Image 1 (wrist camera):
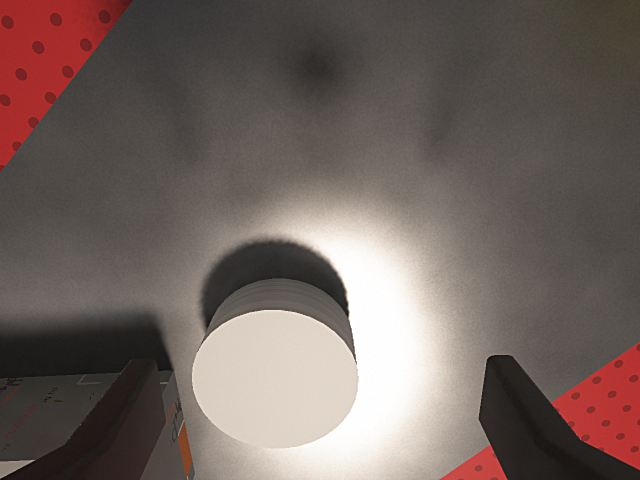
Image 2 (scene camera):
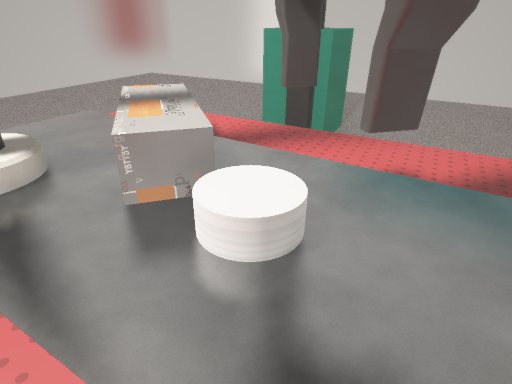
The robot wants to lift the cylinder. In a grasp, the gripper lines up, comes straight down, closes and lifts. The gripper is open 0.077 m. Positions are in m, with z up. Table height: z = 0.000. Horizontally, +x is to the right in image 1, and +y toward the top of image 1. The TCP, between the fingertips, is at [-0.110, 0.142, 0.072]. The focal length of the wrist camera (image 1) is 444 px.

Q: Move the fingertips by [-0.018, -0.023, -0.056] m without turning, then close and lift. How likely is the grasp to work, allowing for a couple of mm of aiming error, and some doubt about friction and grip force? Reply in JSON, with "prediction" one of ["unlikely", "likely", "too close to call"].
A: {"prediction": "likely"}
